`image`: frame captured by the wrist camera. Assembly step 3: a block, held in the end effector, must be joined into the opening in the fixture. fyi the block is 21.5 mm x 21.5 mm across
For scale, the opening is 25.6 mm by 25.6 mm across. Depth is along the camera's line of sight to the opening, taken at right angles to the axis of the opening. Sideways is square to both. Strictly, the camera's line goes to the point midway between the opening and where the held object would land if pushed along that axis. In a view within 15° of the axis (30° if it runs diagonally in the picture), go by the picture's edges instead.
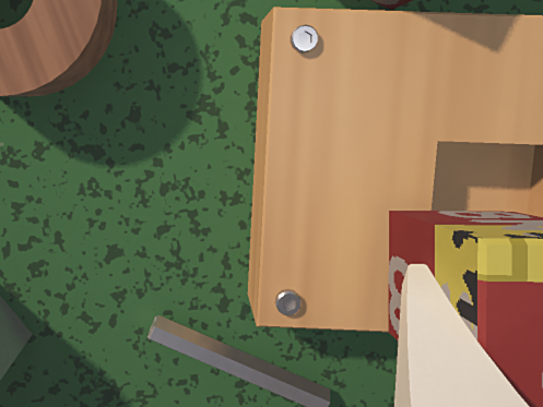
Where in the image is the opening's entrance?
(501, 213)

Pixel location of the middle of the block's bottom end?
(448, 270)

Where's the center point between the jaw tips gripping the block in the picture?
(493, 272)

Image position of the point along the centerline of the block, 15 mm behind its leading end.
(503, 297)

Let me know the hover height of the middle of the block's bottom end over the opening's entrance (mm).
3

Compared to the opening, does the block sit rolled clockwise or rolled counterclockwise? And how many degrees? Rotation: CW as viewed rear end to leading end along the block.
2° counterclockwise

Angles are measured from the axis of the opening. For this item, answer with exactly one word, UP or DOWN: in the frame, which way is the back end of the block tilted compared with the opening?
UP

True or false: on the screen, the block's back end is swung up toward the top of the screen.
True

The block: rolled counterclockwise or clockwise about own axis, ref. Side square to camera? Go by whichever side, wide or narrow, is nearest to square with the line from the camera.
Counterclockwise

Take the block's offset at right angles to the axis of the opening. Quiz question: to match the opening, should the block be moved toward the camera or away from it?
Away from it

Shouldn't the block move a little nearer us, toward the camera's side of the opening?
No

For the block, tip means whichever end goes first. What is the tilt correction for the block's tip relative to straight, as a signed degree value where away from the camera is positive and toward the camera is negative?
-3°

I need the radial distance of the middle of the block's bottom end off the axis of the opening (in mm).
15
